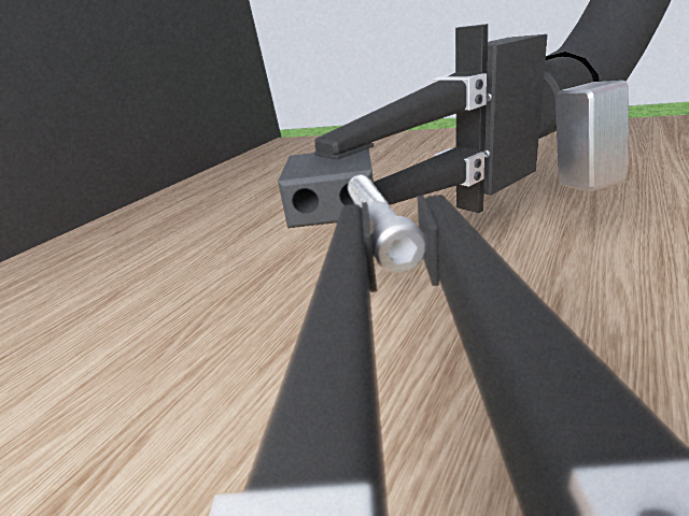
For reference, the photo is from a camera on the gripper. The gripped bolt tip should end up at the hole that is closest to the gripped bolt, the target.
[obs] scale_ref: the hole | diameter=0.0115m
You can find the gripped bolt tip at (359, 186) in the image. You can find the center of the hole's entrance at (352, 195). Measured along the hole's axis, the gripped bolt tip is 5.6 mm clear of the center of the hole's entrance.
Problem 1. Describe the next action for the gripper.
Tilt the gripped bolt's tail end 10° left, pivoting on its leading end. Shift the gripped bolt 3.0 mm left and 5.6 mm to the far side. Then push it straight in.
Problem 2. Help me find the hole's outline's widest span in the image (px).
27
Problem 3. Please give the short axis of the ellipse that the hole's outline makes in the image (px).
26
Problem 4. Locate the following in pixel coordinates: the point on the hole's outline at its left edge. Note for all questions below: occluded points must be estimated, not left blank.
(339, 196)
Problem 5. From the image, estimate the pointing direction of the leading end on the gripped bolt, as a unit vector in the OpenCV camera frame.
[-0.17, -0.45, 0.88]
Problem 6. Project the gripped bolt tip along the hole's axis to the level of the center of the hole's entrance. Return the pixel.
(359, 182)
